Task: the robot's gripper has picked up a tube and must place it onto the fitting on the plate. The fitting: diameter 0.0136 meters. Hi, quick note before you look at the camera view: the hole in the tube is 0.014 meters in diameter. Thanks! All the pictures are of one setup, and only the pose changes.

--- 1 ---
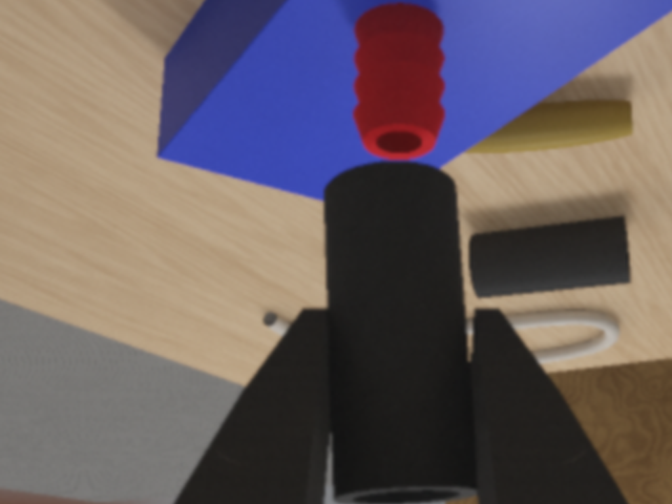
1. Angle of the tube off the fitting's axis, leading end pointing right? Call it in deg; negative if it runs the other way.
-3
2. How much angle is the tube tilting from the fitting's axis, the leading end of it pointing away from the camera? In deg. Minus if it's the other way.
0
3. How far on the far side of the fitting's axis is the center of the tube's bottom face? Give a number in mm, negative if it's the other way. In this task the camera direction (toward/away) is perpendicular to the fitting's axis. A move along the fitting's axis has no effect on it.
-1
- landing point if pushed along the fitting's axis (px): (390, 138)

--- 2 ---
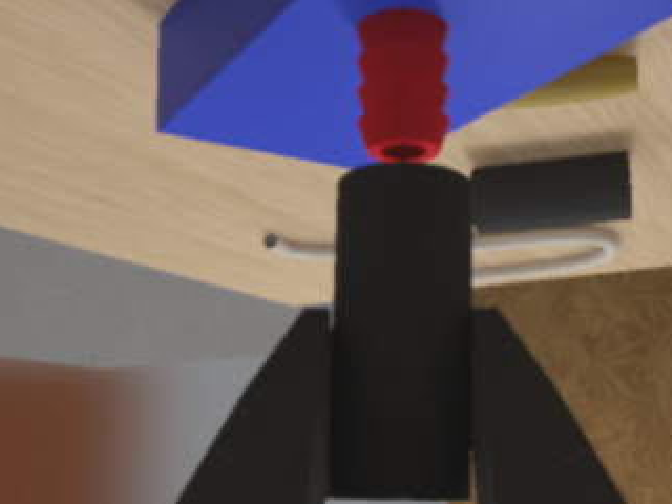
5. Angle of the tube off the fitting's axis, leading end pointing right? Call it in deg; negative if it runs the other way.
+2
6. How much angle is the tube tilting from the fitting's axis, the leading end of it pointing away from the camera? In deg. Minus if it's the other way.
+3
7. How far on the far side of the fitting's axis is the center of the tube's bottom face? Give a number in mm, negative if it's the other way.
-5
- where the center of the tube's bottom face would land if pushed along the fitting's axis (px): (404, 141)

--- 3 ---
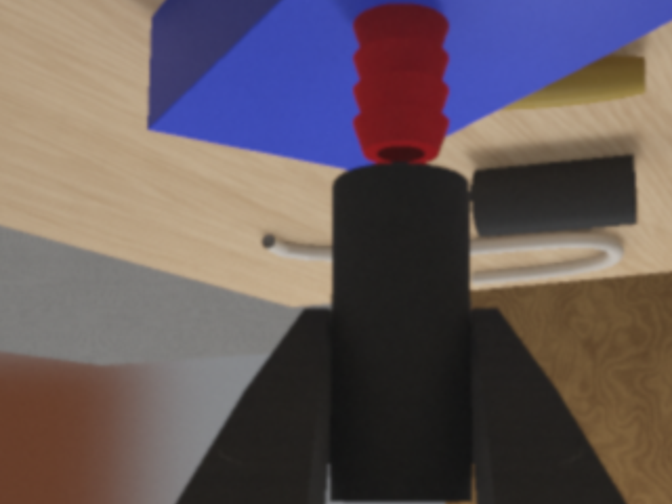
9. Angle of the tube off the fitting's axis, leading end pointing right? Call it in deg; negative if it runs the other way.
0
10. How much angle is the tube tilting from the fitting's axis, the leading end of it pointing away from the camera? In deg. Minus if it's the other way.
0
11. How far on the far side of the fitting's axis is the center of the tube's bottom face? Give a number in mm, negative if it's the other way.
0
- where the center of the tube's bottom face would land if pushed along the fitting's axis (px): (401, 154)

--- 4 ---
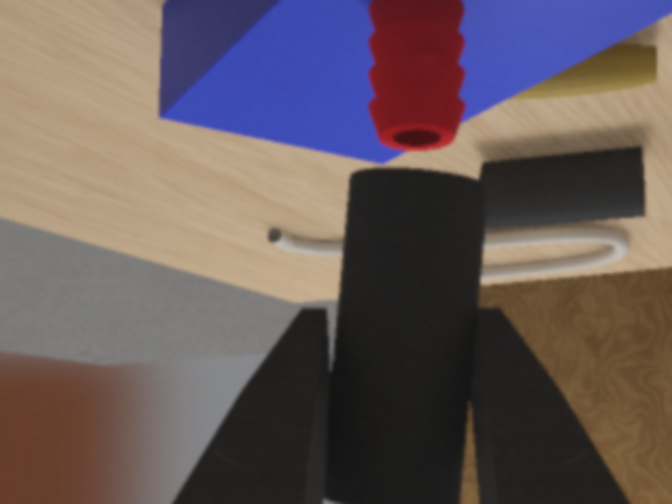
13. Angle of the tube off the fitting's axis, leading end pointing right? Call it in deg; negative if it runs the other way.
+5
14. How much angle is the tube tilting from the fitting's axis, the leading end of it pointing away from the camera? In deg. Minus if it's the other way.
-8
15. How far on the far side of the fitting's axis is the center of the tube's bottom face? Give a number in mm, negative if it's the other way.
-2
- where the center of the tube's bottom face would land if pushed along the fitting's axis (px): (419, 132)

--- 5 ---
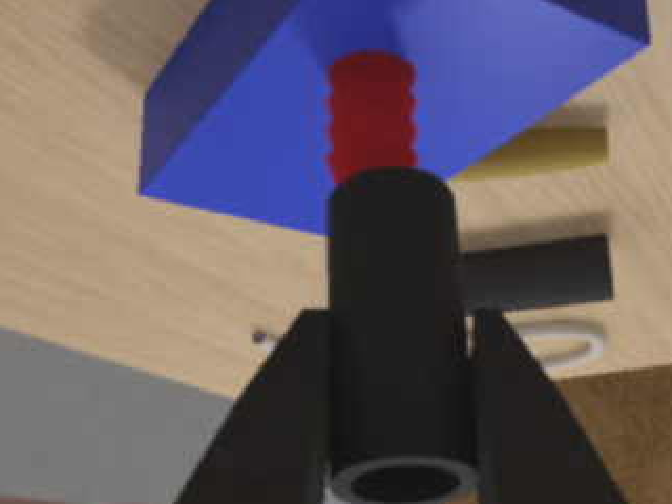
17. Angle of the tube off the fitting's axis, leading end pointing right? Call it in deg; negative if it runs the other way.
-1
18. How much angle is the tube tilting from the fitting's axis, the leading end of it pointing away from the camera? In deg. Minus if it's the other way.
+13
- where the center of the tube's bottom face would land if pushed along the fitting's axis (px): (390, 187)

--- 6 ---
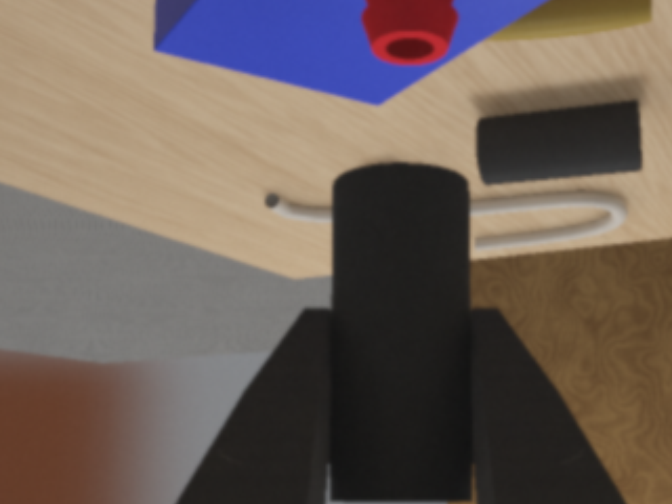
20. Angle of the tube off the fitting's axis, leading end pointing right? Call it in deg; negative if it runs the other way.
0
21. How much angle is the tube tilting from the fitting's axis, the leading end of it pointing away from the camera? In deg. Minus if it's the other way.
0
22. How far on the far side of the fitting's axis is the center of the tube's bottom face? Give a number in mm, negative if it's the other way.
+2
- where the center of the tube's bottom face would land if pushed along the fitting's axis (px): (401, 55)

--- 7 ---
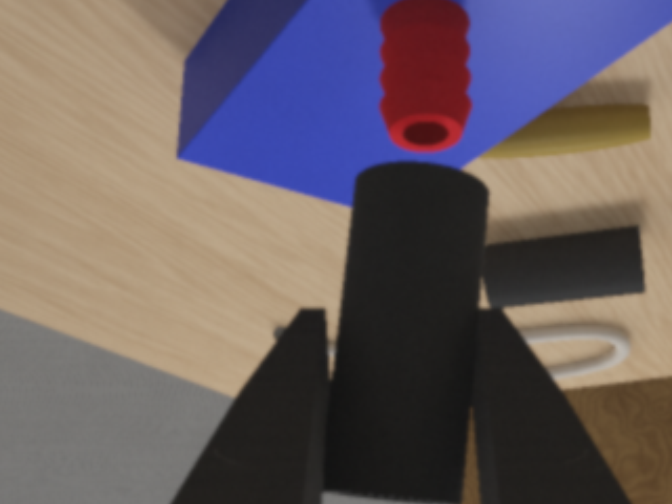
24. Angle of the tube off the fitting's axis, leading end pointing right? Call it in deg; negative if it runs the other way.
+6
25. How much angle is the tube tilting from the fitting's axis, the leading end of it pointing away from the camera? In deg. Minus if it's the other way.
-7
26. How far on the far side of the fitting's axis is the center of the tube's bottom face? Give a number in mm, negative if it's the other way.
-2
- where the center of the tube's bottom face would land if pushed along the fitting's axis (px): (421, 126)

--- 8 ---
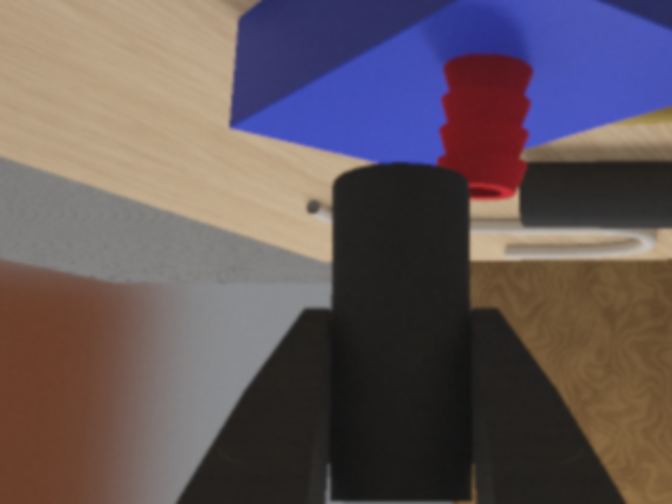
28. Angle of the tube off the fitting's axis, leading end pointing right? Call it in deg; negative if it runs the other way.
-4
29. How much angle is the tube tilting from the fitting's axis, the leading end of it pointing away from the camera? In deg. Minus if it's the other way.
+4
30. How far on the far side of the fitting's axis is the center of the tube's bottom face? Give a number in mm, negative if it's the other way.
-11
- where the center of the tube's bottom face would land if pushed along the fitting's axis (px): (402, 169)
